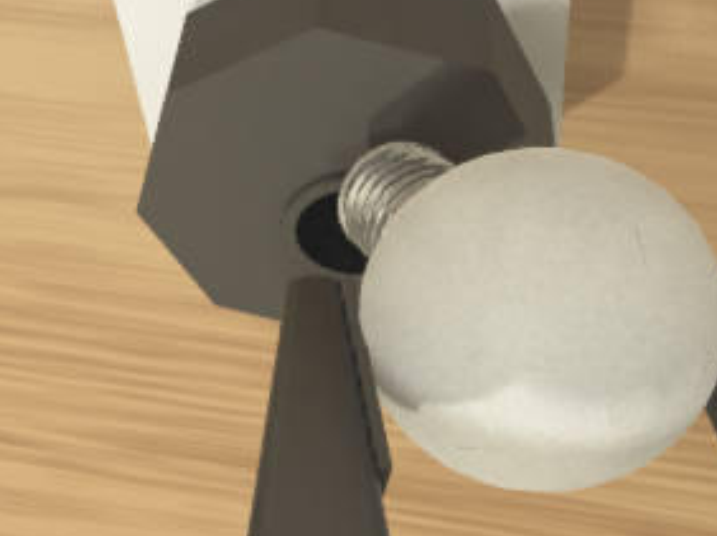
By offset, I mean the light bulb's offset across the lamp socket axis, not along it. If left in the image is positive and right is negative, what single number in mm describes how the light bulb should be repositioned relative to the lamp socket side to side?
+5 mm

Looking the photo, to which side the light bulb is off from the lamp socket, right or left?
Right

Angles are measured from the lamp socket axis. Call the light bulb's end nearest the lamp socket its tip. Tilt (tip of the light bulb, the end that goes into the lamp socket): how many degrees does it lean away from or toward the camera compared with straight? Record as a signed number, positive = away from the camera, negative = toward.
21°

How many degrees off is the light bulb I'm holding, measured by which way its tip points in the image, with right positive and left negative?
-23°

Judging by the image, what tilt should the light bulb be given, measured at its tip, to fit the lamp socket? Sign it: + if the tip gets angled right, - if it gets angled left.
23°

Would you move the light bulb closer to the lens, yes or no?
No
